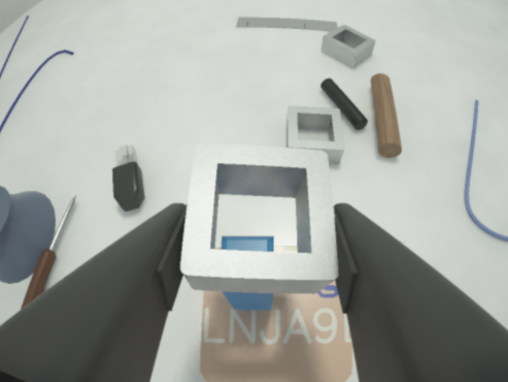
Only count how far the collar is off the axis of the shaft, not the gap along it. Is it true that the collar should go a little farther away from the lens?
No

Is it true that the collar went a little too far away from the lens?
Yes

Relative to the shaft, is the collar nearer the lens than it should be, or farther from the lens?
Farther

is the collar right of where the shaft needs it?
yes

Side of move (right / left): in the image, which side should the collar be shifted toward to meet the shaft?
Left

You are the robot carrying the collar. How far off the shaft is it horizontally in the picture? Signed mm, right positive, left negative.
+4 mm

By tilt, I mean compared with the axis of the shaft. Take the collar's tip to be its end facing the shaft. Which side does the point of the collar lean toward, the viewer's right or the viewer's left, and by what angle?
The viewer's left, 6°
